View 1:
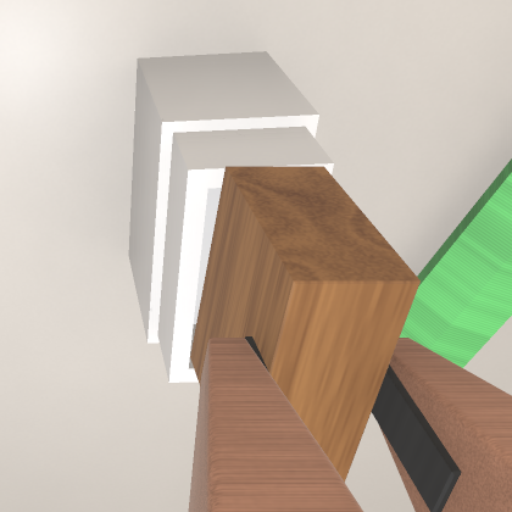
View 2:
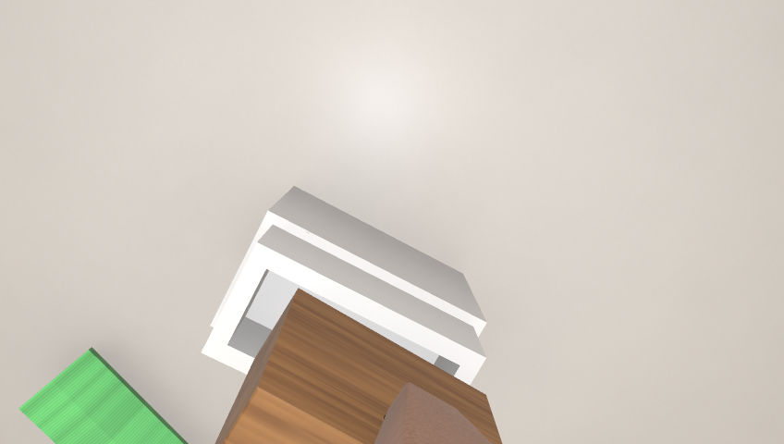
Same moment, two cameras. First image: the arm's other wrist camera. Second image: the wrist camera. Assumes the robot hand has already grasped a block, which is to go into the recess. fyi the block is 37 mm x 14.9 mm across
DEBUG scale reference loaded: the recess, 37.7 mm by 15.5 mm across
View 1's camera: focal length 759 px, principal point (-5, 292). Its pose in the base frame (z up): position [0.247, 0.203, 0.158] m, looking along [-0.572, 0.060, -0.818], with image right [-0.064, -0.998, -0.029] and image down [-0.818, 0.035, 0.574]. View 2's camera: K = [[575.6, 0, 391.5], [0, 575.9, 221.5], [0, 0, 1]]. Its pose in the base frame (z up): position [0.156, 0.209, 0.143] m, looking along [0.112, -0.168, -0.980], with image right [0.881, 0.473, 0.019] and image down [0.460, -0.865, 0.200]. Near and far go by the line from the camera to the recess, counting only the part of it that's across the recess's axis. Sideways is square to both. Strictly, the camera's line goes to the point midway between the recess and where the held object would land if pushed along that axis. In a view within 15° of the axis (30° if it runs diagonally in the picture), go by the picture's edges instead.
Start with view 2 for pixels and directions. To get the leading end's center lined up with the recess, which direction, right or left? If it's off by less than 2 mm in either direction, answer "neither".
Left

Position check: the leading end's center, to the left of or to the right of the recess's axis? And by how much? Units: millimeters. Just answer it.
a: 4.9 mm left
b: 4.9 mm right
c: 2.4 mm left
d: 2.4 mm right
b

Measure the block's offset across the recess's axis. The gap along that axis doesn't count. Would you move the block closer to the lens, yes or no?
Yes

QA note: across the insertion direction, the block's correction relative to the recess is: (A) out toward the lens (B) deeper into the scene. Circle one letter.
A

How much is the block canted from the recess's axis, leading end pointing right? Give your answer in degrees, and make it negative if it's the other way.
0

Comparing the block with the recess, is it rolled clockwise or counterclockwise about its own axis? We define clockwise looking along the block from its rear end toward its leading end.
Clockwise

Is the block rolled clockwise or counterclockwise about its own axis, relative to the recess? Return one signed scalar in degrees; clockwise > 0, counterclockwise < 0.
+4

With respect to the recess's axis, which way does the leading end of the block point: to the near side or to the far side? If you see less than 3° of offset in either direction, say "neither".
neither

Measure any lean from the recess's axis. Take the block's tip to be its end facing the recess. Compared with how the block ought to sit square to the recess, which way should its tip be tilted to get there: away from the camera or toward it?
Away from the camera
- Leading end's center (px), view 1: (251, 268)
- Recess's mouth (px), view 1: (243, 284)
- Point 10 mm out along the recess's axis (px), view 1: (257, 319)
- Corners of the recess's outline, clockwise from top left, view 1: (208, 188), (307, 184), (273, 366), (188, 368)
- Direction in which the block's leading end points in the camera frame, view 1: [0.00, -0.56, 0.83]
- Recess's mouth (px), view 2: (344, 355)
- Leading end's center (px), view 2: (371, 376)
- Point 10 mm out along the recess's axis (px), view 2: (340, 382)
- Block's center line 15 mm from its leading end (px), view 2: (369, 427)
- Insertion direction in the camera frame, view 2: [-0.02, -0.20, 0.98]
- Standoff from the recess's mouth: 3.2 mm
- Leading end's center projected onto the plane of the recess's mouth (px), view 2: (371, 368)
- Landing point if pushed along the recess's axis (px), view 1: (246, 258)
